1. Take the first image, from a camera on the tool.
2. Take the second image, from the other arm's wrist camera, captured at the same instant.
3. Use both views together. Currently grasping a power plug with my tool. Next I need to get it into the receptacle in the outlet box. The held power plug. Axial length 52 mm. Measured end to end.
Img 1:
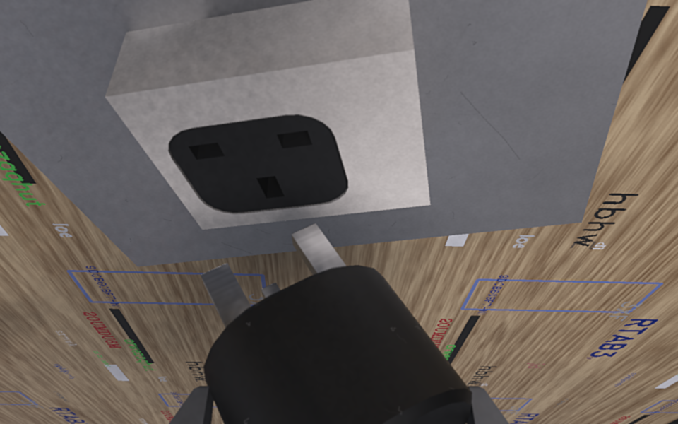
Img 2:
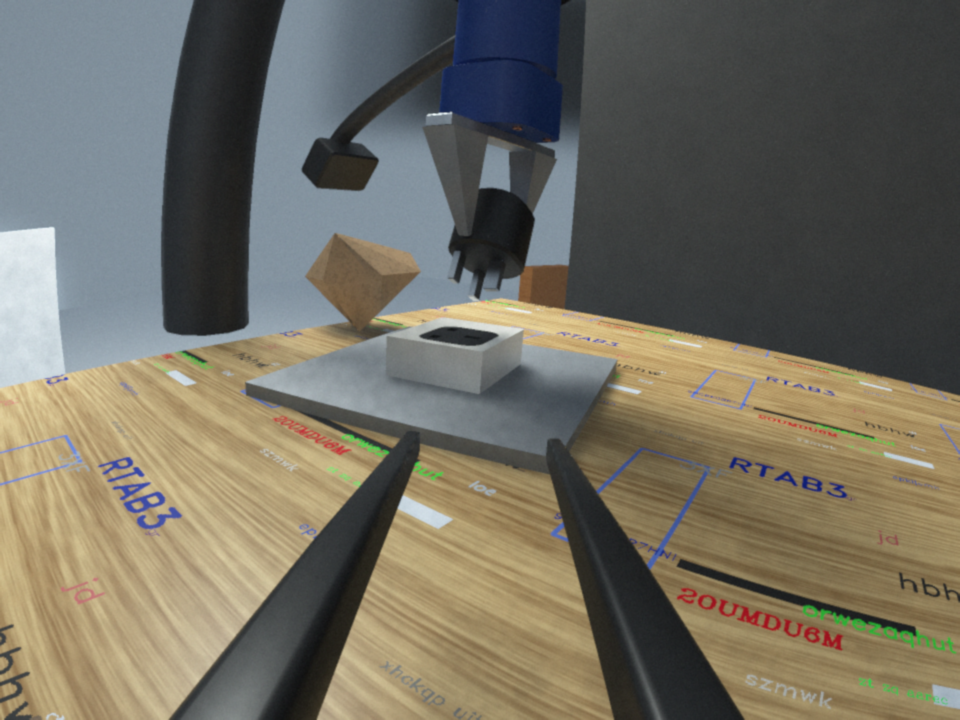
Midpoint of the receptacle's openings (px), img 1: (262, 170)
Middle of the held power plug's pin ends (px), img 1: (265, 276)
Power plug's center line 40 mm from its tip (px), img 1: (350, 419)
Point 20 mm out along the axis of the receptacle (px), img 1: (255, 237)
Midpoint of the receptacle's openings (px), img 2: (460, 335)
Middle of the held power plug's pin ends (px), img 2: (478, 290)
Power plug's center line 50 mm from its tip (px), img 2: (498, 210)
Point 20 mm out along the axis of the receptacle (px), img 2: (462, 298)
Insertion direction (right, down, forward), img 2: [-0.07, 0.96, 0.26]
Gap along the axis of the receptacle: 25.6 mm
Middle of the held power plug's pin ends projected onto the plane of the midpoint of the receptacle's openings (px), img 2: (475, 337)
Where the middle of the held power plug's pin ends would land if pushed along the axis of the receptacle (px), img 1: (272, 190)

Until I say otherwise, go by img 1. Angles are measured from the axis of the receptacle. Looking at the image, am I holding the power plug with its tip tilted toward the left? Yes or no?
Yes

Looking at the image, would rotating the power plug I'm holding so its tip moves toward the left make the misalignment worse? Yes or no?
Yes

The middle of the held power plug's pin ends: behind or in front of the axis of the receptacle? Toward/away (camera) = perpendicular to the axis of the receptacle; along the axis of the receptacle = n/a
Behind

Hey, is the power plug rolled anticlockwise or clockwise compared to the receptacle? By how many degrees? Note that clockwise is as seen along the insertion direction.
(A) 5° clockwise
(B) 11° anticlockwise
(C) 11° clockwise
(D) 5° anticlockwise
C

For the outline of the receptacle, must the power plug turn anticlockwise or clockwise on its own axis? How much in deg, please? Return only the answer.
Anticlockwise, 11°

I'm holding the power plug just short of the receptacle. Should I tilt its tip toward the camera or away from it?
Toward the camera.
